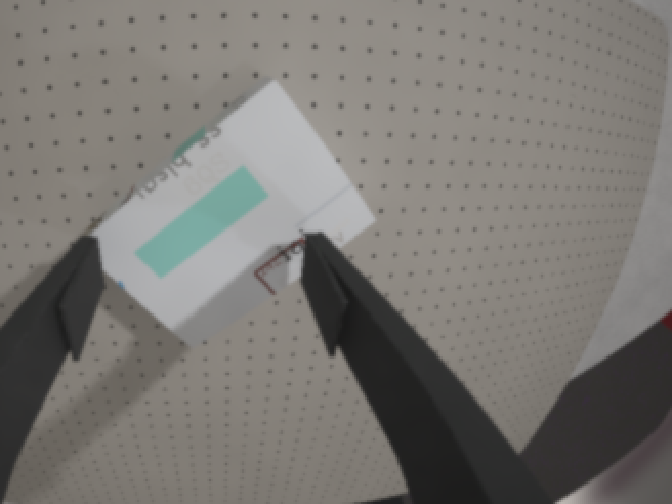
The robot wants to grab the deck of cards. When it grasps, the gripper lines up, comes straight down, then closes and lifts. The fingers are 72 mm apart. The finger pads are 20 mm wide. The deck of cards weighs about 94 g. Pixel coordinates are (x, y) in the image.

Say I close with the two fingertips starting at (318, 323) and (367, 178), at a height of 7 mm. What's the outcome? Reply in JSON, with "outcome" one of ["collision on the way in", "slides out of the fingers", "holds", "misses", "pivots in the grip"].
{"outcome": "slides out of the fingers"}
